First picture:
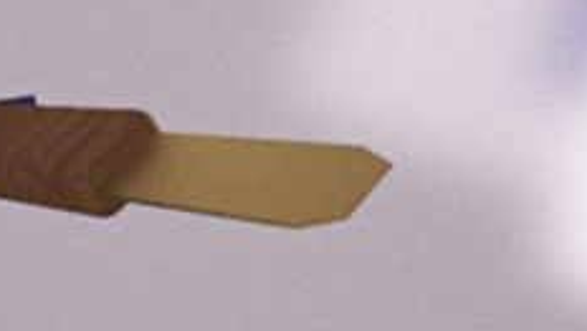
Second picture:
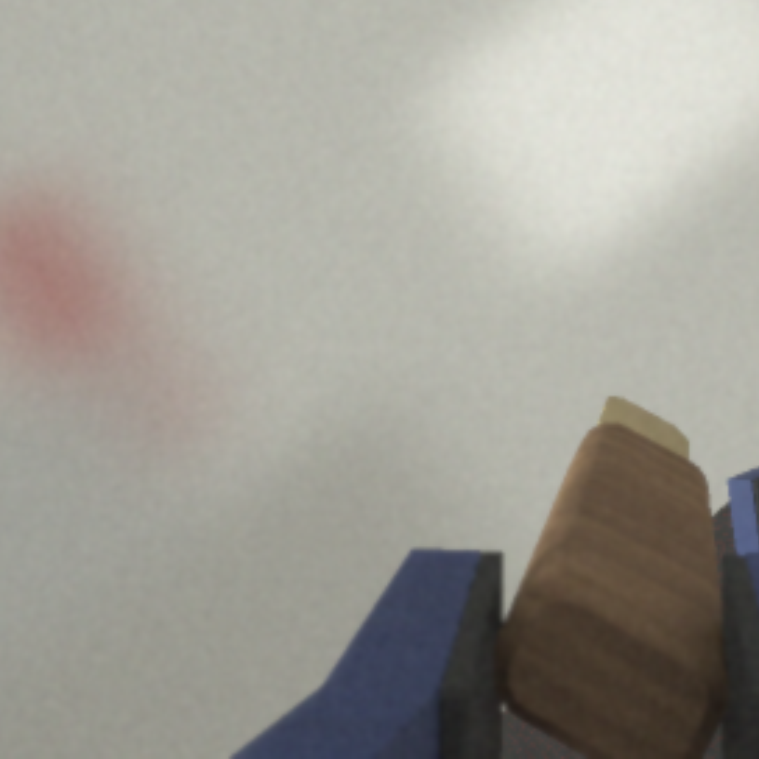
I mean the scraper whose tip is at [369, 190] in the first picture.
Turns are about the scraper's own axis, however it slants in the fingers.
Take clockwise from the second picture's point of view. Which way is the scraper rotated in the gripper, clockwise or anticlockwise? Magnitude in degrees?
Clockwise, 26.8 degrees

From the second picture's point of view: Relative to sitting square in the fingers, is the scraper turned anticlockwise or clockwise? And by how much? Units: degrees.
Clockwise, 26.8 degrees

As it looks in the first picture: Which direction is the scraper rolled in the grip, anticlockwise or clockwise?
Anticlockwise
